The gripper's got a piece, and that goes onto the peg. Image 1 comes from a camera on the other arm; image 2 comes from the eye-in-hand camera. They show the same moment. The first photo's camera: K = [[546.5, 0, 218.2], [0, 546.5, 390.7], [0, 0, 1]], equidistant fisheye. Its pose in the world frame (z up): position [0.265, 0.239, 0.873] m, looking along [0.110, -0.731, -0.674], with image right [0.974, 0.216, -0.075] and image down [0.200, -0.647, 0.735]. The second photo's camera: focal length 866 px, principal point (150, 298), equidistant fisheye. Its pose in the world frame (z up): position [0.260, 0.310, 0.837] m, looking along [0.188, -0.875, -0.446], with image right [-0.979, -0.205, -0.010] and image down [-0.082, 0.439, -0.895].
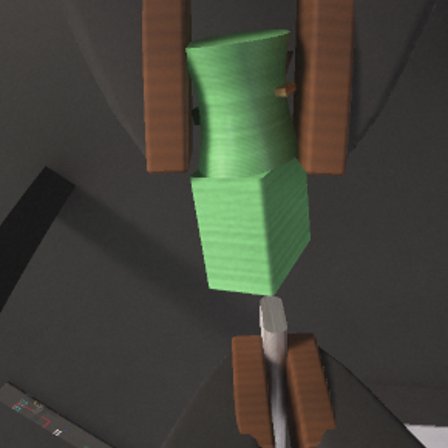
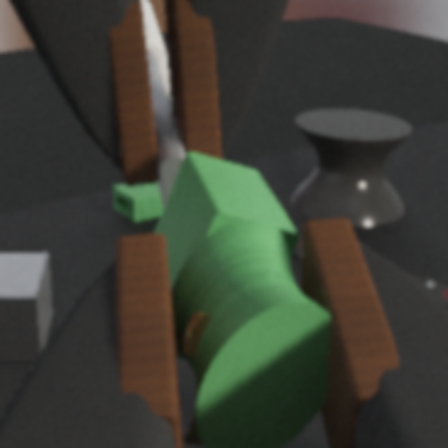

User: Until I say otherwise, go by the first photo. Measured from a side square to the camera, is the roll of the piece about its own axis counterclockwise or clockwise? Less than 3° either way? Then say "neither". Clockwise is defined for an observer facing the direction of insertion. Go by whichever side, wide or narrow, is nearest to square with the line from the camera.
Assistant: Clockwise
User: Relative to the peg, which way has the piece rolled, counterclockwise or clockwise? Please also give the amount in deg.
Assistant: 25° clockwise
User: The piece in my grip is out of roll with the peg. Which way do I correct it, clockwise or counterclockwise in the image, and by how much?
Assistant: Counterclockwise, by 25°.
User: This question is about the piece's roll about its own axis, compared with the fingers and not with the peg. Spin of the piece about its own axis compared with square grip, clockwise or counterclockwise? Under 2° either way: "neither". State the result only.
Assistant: Clockwise
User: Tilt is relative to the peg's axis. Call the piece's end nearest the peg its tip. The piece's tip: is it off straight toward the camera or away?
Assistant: Away, by 3°.
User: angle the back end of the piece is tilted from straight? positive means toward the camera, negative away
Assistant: +3°
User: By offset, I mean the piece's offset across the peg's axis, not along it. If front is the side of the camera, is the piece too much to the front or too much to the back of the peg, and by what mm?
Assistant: Too much to the front, 1.3 mm.
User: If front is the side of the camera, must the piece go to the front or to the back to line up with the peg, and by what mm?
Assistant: To the back, 1.3 mm.
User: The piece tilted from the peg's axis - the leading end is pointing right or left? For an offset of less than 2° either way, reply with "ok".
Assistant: Right
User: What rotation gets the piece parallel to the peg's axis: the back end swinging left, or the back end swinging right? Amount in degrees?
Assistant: 4° right
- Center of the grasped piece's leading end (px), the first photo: (262, 262)
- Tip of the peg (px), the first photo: (273, 313)
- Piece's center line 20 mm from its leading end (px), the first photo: (251, 164)
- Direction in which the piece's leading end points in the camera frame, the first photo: [0.14, 0.74, 0.66]
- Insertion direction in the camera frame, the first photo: [0.06, 0.78, 0.62]
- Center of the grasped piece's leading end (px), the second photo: (197, 225)
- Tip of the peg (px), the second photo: (177, 196)
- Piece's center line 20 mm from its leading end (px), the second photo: (225, 289)
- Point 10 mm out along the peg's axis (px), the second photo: (184, 225)
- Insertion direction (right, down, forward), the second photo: [-0.09, -0.58, 0.81]
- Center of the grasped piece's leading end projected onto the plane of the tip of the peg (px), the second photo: (187, 189)
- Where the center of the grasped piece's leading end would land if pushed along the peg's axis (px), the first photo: (264, 316)
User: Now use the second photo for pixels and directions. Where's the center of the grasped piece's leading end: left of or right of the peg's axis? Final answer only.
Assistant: Right
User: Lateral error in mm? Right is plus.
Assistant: 2.1 mm
